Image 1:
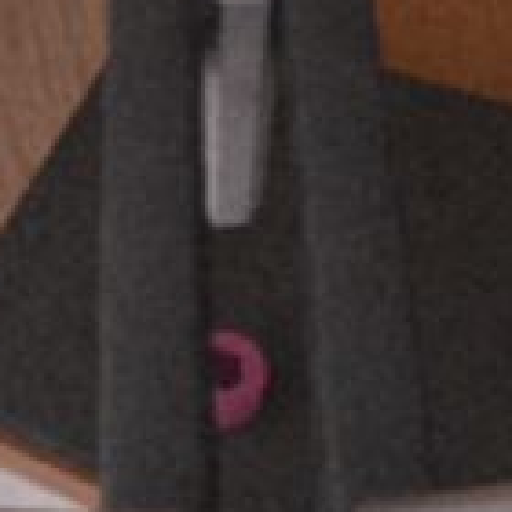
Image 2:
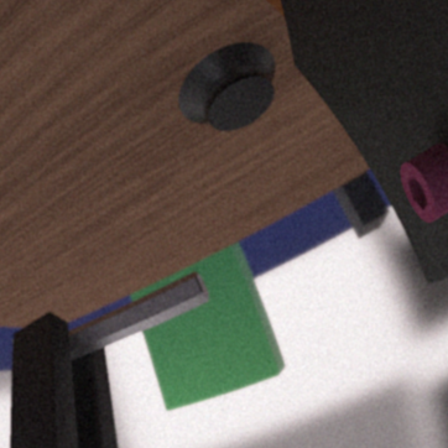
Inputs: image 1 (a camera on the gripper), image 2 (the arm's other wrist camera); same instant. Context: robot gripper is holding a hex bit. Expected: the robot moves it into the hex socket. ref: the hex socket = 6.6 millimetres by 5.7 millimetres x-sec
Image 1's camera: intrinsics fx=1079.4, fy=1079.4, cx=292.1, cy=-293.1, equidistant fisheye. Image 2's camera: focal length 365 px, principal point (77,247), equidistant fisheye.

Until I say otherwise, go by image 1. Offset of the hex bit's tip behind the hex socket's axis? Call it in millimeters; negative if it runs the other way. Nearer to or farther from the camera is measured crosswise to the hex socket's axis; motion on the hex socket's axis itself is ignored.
3

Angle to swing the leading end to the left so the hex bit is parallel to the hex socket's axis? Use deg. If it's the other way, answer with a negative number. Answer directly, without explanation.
-1

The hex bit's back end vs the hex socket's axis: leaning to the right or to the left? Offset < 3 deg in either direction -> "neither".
neither

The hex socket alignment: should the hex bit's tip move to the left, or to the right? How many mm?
Left, 1 mm

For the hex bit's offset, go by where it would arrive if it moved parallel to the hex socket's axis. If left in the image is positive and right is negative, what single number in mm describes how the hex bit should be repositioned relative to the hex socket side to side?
+1 mm

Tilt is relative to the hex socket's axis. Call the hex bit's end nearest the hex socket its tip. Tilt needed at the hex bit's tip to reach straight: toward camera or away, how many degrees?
Toward, 3°
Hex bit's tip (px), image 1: (229,201)
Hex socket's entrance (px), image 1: (222,369)
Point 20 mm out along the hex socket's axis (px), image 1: (222,315)
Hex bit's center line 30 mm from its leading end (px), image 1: (239,38)
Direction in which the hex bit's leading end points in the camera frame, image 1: [-0.07, 0.78, 0.62]
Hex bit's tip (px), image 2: (203,285)
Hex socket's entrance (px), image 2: (417,192)
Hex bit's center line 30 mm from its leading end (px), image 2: (74,343)
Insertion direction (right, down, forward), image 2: [0.78, -0.43, -0.45]
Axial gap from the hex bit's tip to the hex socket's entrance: 44 mm
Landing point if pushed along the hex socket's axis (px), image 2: (408,178)
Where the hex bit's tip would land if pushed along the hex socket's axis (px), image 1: (227,349)

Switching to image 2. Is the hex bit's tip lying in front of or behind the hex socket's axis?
Behind
